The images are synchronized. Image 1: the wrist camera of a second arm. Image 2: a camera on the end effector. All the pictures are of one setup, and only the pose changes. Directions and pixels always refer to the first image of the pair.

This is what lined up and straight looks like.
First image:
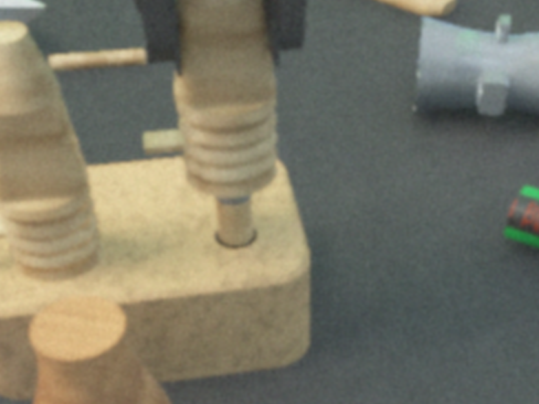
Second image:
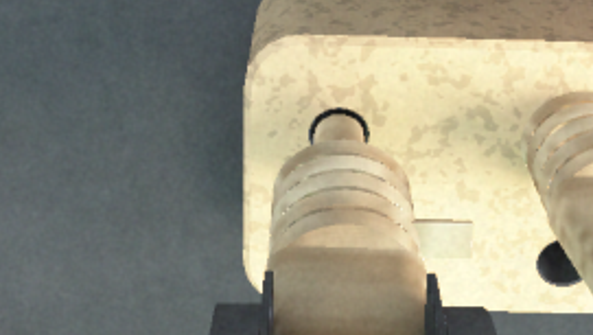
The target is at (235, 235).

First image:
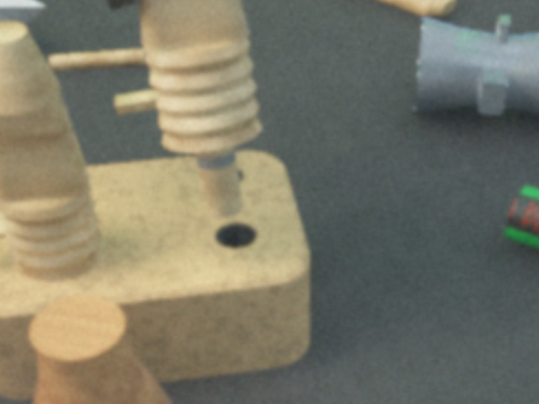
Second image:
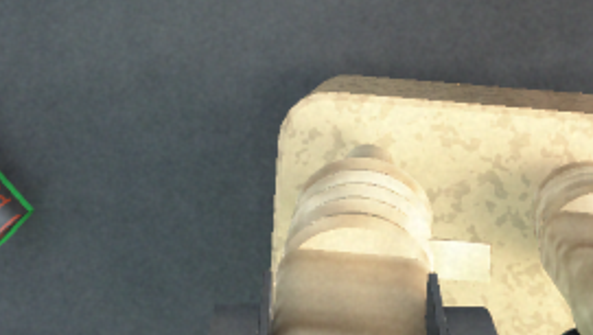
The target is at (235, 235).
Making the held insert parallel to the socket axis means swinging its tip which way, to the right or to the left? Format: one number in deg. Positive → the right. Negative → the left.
-5

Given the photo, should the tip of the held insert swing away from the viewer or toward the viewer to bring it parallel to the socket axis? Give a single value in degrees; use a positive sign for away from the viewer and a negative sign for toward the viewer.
12

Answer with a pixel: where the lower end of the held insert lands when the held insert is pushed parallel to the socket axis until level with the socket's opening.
(229, 257)

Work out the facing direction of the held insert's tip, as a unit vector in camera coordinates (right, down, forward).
[0.11, 0.81, 0.58]

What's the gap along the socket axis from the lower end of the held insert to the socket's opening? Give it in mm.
11.1 mm

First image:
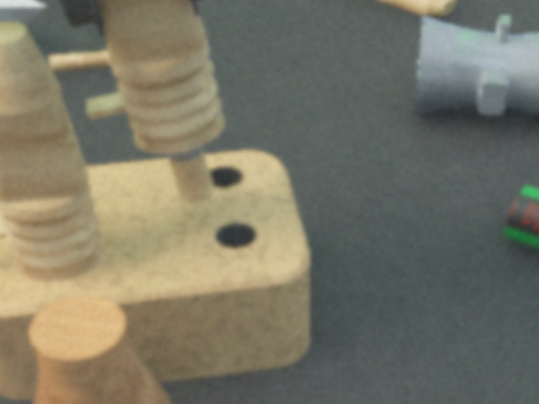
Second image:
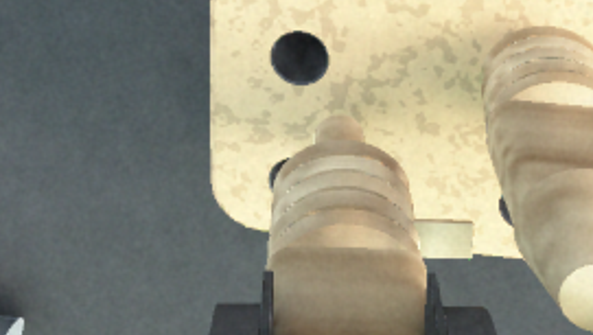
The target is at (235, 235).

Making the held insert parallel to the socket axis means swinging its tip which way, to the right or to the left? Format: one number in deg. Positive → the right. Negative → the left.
-7

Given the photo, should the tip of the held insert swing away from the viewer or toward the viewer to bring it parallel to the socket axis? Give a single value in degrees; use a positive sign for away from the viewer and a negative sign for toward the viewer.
0

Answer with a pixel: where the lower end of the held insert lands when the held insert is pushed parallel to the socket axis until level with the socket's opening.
(198, 211)

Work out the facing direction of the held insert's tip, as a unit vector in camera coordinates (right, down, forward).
[0.14, 0.66, 0.74]

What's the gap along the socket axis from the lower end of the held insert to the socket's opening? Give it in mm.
4.8 mm

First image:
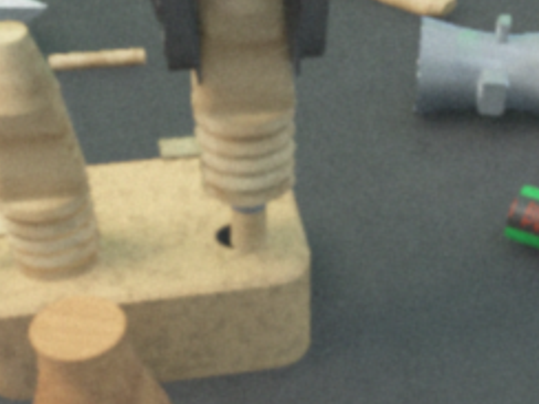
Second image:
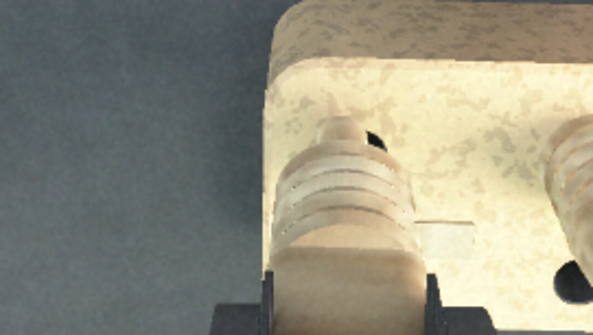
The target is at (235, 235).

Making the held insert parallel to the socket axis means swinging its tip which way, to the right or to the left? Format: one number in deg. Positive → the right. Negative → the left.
1

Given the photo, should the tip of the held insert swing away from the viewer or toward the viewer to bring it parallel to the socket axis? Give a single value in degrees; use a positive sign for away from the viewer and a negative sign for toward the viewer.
0

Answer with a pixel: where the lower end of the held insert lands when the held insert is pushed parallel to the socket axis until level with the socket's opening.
(250, 243)

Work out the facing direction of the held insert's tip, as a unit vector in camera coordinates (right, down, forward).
[0.00, 0.68, 0.74]

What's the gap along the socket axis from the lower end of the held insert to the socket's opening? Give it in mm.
0.2 mm

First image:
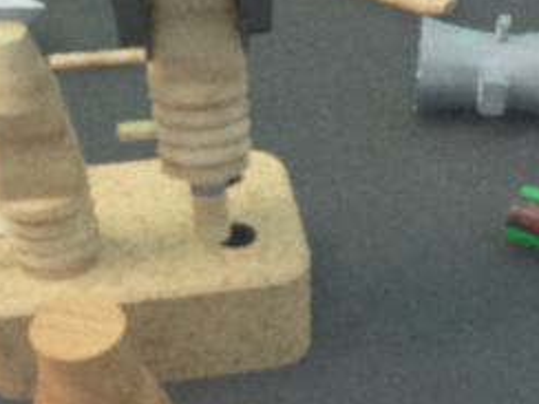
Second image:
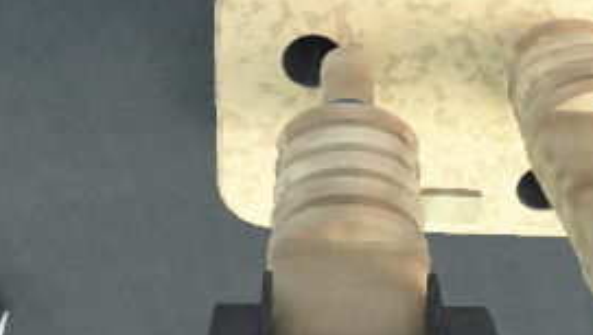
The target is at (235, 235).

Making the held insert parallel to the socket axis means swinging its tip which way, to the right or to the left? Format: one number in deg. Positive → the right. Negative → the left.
0

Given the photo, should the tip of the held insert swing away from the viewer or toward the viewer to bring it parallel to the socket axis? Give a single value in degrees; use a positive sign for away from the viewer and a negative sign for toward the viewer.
11

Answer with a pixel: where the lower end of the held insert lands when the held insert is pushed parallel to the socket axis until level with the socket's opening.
(213, 238)

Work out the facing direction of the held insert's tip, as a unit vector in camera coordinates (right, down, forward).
[0.03, 0.81, 0.59]

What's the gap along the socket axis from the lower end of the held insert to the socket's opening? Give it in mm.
0.8 mm

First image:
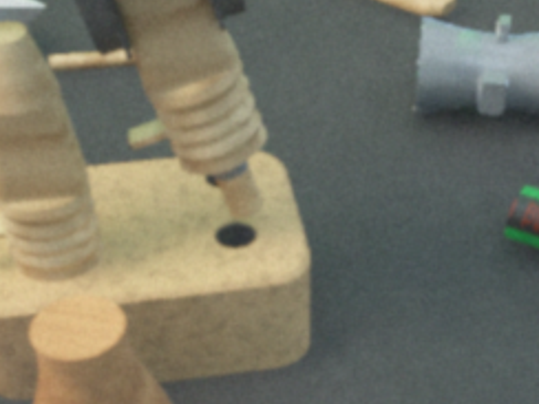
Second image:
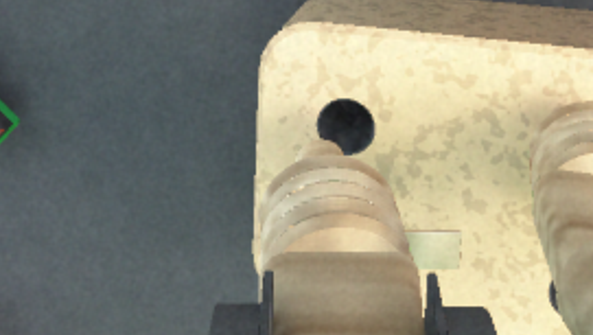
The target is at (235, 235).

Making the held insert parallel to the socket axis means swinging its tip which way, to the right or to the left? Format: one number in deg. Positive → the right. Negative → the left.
-16

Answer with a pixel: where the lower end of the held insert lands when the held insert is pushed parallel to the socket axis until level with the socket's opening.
(247, 220)

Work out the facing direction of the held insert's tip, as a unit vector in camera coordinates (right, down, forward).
[0.28, 0.64, 0.72]

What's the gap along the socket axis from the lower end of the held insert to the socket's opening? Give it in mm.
3.2 mm
